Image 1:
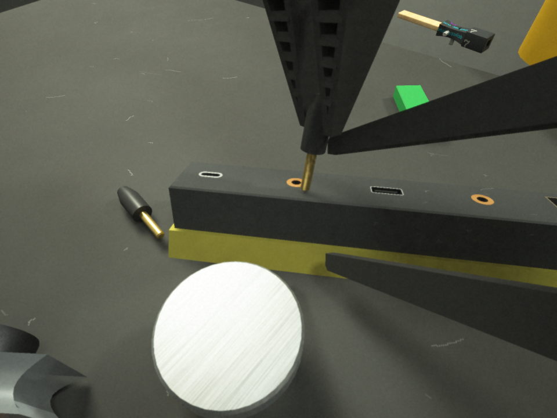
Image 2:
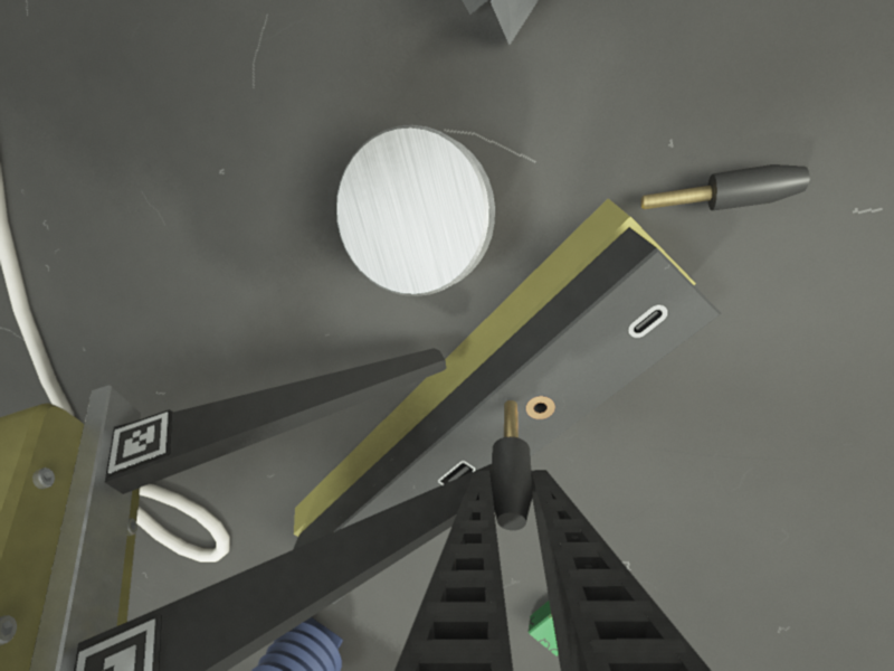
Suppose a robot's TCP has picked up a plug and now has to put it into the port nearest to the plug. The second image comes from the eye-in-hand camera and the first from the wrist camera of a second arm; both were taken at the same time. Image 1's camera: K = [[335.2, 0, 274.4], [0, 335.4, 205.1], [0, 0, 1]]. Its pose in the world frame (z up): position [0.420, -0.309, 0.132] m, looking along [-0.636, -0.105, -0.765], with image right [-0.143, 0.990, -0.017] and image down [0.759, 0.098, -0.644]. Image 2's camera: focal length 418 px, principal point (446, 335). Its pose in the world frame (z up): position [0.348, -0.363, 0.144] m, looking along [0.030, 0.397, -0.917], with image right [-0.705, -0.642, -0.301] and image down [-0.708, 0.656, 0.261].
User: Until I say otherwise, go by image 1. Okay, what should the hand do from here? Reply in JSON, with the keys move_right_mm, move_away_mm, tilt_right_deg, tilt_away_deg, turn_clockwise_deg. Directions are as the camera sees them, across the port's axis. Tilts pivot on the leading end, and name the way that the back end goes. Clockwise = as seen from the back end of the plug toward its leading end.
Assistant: {"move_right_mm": -3.9, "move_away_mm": 8.7, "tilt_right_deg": -6, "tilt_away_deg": 1, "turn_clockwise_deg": 0}
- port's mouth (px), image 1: (296, 182)
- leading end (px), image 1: (304, 189)
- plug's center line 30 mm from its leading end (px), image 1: (318, 119)
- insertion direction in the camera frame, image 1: [-0.03, 0.86, 0.52]
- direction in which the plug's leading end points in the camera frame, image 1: [-0.13, 0.84, 0.53]
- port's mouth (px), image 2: (540, 407)
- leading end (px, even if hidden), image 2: (510, 403)
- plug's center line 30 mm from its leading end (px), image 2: (511, 488)
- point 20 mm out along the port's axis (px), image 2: (551, 456)
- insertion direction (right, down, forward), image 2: [0.06, -0.48, 0.88]
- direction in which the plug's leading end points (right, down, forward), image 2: [0.12, -0.54, 0.83]
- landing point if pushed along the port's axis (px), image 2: (510, 400)
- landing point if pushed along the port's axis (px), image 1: (304, 192)
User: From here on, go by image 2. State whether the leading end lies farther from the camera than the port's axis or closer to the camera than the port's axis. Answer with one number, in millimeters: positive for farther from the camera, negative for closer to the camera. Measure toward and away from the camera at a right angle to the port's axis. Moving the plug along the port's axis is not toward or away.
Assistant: -4.2
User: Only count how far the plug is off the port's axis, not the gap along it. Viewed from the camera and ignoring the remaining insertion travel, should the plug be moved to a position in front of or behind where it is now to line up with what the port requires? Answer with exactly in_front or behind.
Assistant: behind
